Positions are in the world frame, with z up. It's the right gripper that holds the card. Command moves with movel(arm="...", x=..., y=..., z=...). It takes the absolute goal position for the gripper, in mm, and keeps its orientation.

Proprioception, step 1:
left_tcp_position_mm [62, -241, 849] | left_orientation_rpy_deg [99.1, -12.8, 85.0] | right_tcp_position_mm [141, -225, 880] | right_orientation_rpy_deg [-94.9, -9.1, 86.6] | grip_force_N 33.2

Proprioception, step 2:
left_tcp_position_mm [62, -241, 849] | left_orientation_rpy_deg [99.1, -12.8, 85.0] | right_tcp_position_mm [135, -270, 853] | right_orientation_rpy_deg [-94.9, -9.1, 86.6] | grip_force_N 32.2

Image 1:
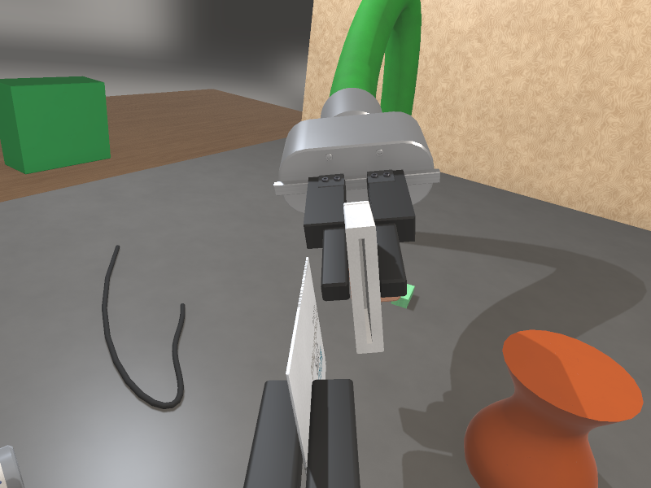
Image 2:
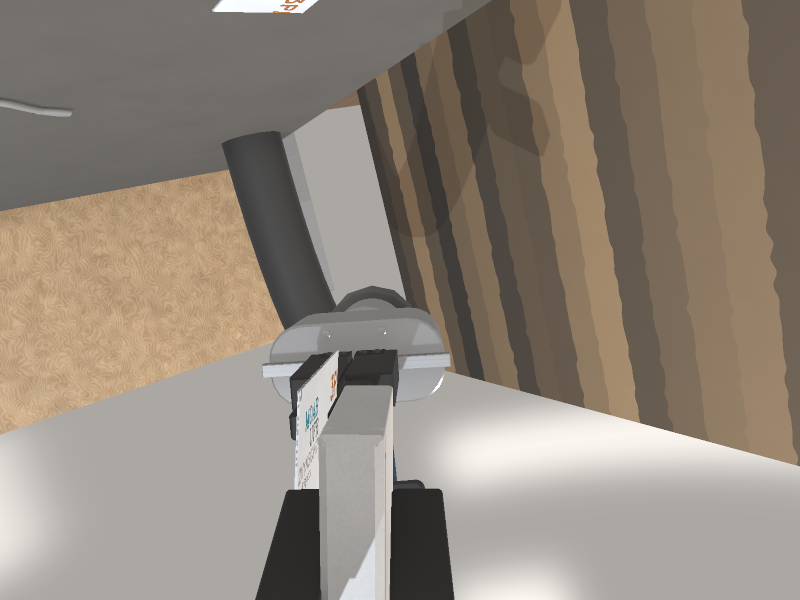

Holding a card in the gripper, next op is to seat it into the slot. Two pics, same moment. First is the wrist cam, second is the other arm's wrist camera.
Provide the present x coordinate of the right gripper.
135 mm
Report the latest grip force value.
32.2 N
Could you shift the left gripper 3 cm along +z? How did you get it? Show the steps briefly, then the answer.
Now at [62, -241, 849]
Move by [0, 0, 30]
x: 62 + 0 = 62
y: -241 + 0 = -241
z: 849 + 30 = 879
Answer: movel(arm="left", x=62, y=-241, z=879)
